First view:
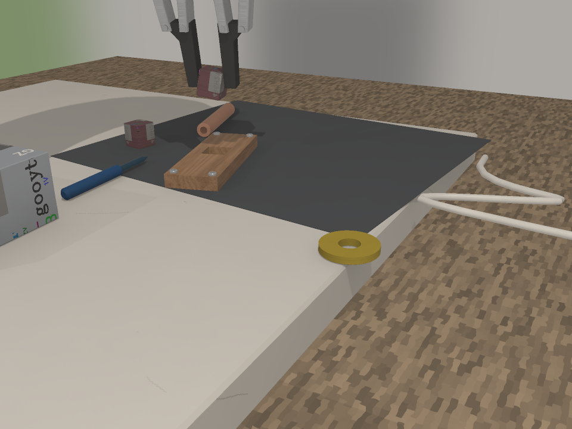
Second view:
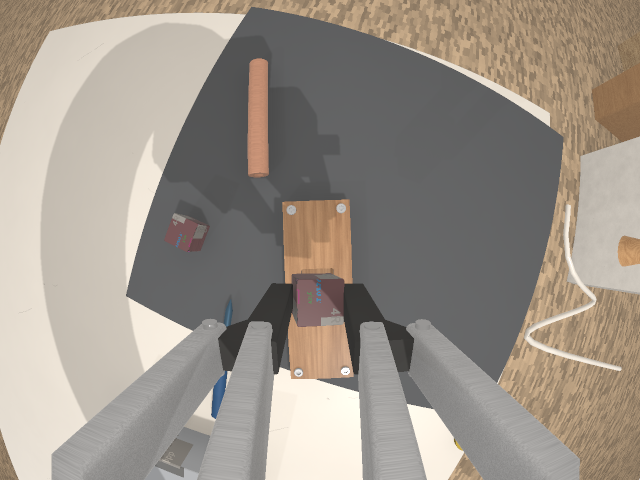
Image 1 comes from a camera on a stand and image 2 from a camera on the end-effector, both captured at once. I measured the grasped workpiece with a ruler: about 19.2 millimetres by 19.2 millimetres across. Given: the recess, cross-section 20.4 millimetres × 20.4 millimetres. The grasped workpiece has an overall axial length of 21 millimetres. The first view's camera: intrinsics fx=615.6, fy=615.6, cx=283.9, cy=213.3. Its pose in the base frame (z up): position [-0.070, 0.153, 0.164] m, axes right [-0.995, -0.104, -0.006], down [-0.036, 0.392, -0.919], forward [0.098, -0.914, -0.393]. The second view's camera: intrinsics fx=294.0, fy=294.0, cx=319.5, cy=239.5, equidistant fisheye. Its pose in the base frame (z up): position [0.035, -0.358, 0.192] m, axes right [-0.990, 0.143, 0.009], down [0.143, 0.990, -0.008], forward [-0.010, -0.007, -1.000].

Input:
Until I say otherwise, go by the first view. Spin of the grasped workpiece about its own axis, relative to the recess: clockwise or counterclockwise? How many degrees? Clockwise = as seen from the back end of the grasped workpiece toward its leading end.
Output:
2.0 deg clockwise
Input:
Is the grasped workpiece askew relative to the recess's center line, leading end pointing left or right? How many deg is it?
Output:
9.8 deg left
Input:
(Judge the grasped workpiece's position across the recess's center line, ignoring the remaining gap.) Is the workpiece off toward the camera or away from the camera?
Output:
away from the camera
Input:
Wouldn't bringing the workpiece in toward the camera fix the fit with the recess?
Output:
Yes
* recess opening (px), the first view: x=216, y=150
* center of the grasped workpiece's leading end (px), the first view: x=211, y=95
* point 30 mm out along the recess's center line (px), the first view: x=214, y=115
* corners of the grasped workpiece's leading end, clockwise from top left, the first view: x=195, y=95, x=204, y=90, x=226, y=95, x=218, y=100
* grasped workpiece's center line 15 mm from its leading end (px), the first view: x=213, y=77
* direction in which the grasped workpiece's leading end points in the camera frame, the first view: [-0.17, 0.89, 0.43]
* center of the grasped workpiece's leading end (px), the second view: x=312, y=293
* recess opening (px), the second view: x=318, y=284
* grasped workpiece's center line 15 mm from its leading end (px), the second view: x=317, y=300
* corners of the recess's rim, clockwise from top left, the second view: x=301, y=269, x=333, y=268, x=334, y=300, x=302, y=301
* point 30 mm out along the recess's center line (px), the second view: x=318, y=293
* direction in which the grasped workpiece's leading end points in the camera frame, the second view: [-0.19, 0.00, 0.98]
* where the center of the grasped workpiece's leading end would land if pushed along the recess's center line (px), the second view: x=313, y=281
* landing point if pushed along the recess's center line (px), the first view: x=214, y=149
